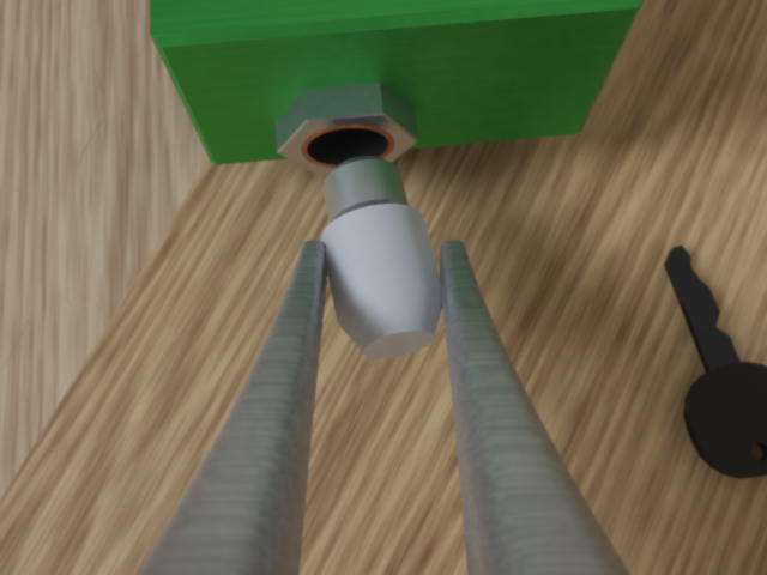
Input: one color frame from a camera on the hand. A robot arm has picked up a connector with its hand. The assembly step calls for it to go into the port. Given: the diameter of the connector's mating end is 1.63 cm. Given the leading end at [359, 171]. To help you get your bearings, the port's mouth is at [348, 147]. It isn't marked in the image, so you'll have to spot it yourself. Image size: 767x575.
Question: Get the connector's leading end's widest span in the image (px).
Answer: 55
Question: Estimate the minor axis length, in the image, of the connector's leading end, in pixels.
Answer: 29
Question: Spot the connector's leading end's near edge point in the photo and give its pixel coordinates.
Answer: [357, 156]
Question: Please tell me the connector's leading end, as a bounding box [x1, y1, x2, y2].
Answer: [332, 155, 386, 186]
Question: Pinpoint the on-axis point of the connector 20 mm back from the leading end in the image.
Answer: [379, 257]
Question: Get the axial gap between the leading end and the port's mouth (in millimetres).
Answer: 5.2
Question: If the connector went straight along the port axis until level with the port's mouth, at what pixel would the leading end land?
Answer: [357, 148]
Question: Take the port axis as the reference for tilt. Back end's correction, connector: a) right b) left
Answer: b
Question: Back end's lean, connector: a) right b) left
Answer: a
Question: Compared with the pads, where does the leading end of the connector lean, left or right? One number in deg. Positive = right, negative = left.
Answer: -12
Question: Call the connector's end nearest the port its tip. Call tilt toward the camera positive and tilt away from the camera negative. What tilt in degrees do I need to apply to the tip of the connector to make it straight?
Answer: +6°
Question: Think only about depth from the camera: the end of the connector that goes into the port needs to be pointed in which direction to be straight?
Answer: Toward the camera
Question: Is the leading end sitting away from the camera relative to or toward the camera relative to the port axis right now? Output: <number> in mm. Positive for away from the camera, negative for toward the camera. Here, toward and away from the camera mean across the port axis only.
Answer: 0.7
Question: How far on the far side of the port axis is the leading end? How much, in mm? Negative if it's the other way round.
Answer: 0.7
